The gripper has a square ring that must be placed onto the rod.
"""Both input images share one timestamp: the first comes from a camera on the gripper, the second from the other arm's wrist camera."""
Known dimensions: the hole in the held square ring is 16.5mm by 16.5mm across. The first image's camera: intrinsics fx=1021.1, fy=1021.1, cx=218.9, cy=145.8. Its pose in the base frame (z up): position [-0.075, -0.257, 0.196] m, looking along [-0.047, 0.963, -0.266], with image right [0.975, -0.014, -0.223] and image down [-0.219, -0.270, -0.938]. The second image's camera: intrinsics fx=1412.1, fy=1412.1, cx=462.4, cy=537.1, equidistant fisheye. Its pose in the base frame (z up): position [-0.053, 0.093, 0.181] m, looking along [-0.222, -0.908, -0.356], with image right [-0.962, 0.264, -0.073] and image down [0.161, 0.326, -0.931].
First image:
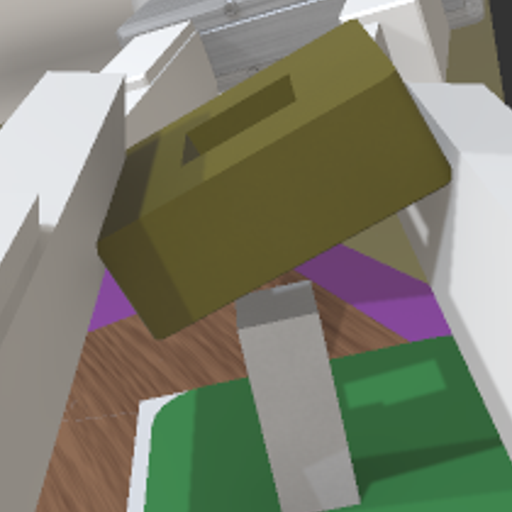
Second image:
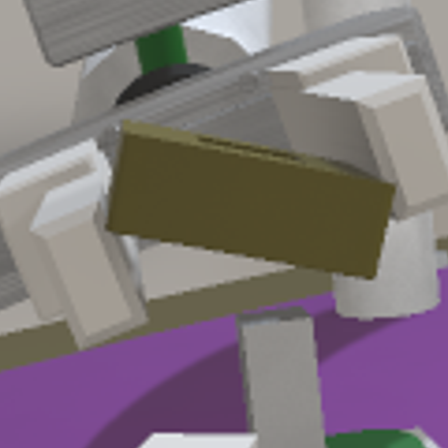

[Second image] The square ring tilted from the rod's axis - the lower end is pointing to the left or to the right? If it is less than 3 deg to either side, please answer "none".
left
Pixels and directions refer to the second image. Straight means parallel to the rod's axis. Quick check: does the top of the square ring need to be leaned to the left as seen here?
Yes.
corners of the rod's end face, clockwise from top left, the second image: (234, 314), (301, 305), (312, 317), (242, 327)
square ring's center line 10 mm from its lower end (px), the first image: (254, 145)
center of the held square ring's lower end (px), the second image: (231, 238)
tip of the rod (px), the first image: (275, 303)
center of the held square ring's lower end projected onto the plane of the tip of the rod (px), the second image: (240, 320)
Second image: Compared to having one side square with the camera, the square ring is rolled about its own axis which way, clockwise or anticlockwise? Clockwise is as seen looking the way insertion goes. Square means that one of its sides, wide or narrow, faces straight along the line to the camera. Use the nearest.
anticlockwise
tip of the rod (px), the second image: (272, 316)
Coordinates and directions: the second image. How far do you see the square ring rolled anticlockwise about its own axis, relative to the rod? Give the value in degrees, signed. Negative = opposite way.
-1
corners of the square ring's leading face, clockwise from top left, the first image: (172, 227), (401, 98), (459, 179), (153, 346)
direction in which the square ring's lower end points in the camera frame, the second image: [-0.23, 0.93, 0.28]
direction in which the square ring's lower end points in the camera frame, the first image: [0.51, 0.83, 0.23]
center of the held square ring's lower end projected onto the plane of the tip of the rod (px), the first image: (312, 296)
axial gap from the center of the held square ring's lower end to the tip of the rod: 13.3 mm
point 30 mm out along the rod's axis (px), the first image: (226, 96)
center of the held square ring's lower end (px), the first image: (292, 207)
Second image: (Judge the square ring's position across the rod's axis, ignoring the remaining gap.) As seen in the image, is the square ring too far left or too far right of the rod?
Too far left
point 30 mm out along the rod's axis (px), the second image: (253, 129)
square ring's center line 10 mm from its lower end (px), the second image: (244, 176)
